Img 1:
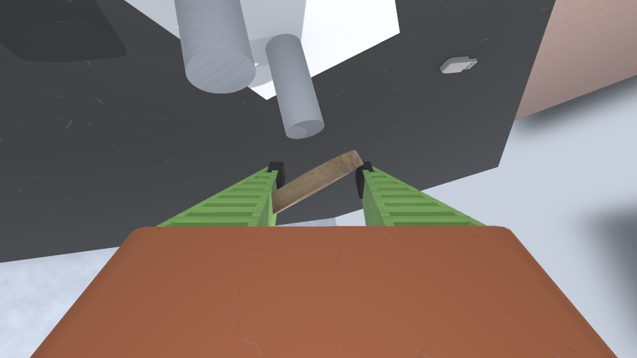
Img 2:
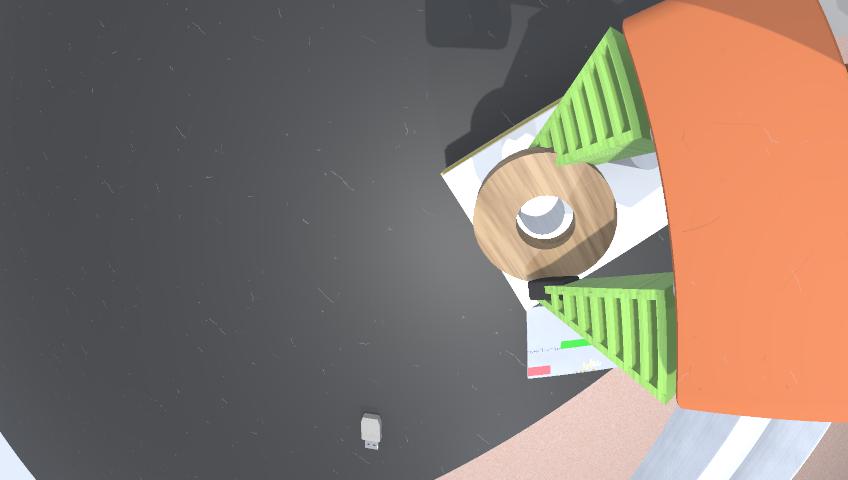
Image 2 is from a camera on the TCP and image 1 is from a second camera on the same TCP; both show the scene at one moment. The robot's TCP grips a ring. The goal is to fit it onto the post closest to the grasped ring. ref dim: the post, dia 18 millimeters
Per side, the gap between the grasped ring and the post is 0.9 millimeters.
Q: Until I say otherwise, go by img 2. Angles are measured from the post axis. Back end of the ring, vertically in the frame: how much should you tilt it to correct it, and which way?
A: 16°, up
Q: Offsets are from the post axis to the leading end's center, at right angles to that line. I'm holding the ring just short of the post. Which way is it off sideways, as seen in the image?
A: Left.
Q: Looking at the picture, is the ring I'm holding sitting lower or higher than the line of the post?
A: higher
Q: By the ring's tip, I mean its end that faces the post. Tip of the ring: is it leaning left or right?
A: Right.
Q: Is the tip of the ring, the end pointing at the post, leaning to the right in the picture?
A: Yes
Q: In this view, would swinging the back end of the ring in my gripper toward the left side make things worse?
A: Yes
